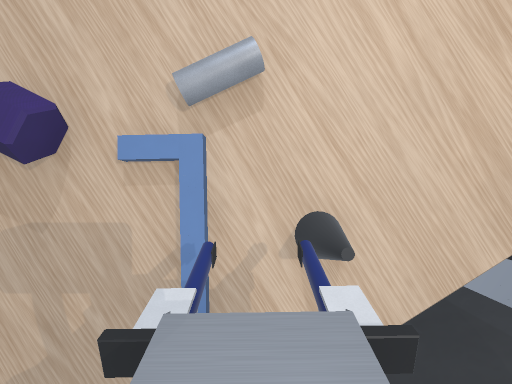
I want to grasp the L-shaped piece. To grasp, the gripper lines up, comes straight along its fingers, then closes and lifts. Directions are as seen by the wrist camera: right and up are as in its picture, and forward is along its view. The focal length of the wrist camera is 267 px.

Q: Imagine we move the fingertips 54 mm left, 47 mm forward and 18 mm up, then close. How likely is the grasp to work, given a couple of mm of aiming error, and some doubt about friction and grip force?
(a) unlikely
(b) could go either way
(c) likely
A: b
